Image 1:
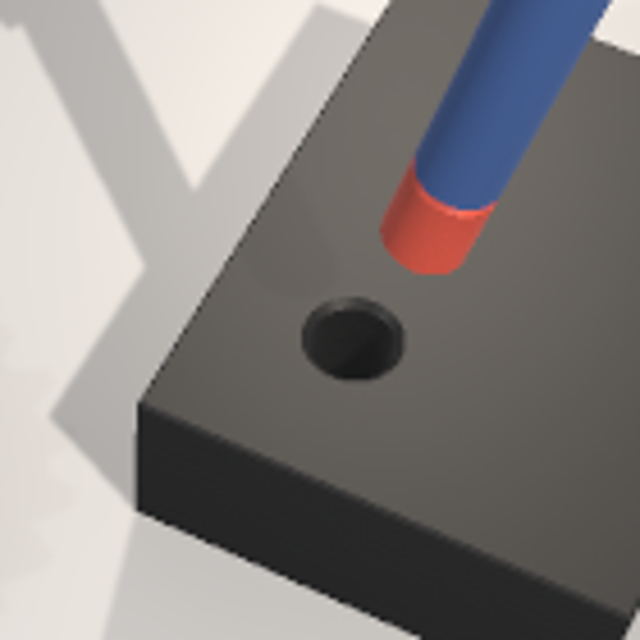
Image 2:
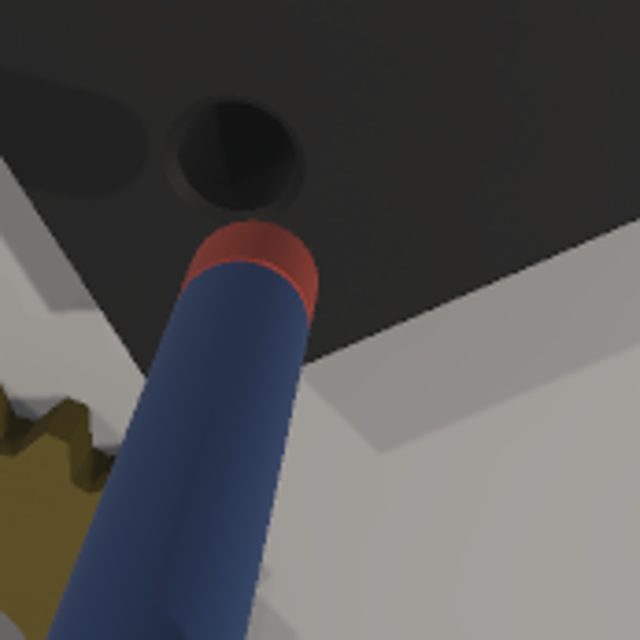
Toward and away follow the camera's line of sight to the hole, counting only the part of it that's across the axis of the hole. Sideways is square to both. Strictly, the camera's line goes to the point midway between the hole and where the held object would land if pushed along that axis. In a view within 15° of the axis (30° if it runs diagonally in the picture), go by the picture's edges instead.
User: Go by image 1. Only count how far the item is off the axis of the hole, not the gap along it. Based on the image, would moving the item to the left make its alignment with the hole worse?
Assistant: No
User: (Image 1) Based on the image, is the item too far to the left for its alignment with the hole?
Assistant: No
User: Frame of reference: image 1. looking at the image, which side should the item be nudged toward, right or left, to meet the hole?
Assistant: left
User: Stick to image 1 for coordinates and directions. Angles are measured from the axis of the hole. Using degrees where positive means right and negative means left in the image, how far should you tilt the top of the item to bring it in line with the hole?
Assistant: -12°
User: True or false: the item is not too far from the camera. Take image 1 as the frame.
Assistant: True
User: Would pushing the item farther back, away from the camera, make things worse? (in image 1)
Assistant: No
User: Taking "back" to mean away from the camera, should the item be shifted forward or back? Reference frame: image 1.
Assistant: back
